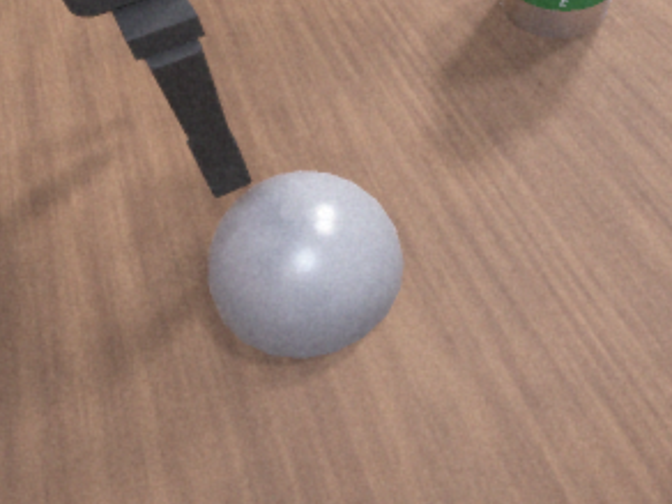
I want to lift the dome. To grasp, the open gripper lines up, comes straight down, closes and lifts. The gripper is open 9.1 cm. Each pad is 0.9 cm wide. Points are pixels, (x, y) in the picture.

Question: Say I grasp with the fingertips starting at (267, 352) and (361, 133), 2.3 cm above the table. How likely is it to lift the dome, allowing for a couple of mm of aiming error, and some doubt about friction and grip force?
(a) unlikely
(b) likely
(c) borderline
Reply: a
